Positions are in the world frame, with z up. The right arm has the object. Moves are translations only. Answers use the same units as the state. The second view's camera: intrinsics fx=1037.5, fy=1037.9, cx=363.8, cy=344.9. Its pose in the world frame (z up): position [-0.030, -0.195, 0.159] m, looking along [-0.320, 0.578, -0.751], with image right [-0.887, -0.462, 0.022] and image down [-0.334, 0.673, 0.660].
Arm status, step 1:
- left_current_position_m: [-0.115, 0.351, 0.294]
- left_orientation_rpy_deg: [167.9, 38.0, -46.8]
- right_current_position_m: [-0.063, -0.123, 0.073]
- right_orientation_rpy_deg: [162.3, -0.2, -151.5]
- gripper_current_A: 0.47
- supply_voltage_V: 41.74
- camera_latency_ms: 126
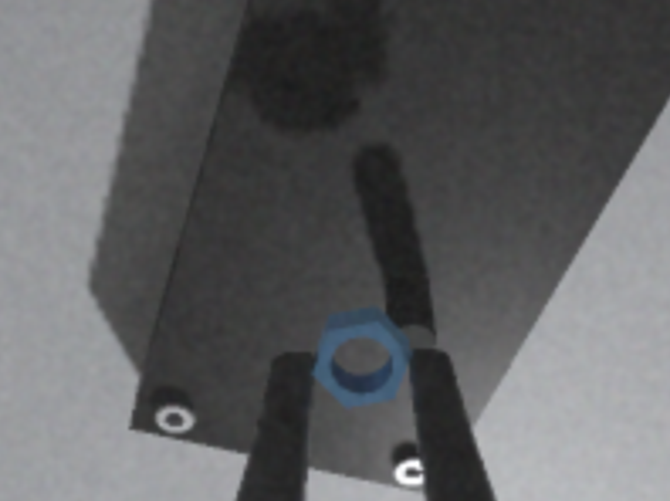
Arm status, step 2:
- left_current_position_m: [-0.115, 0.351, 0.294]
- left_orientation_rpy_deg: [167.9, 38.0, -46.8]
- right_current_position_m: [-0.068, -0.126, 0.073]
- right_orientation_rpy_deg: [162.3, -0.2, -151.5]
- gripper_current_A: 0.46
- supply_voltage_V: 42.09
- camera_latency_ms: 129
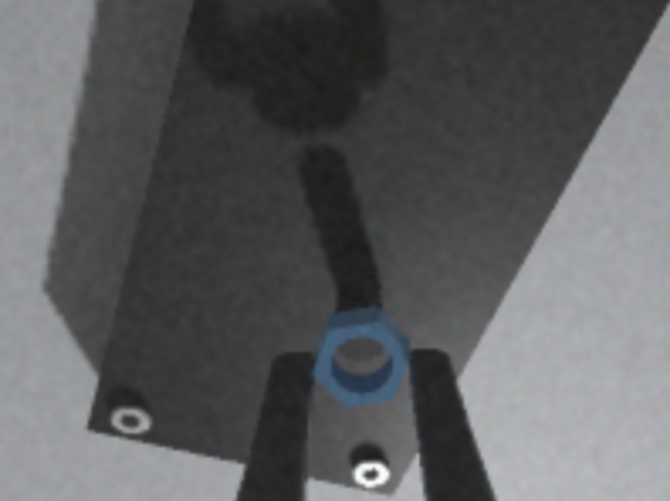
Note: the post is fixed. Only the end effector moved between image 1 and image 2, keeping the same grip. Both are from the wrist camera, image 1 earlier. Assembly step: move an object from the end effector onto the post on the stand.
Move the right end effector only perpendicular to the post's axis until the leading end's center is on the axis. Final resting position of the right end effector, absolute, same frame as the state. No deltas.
[-0.069, -0.124, 0.073]
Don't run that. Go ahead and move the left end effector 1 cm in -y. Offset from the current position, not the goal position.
[0.000, -0.010, 0.000]
